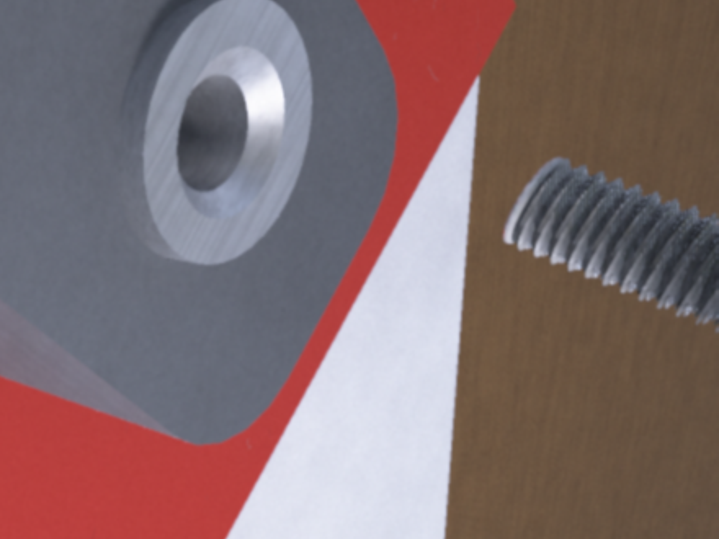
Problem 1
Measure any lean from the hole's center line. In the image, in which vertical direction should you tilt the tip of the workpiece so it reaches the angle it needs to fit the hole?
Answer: Down
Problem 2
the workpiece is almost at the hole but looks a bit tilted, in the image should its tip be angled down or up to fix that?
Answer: its tip should be angled down.
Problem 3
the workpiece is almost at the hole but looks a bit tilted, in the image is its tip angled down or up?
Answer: its tip is angled up.
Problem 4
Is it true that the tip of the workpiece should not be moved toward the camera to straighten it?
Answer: Yes
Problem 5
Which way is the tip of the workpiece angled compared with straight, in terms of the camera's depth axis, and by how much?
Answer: Toward the camera, 9.6°
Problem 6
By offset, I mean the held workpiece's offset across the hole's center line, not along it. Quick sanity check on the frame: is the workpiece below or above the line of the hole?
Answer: Below
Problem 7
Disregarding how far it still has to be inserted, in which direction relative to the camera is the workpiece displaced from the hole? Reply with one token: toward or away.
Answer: away
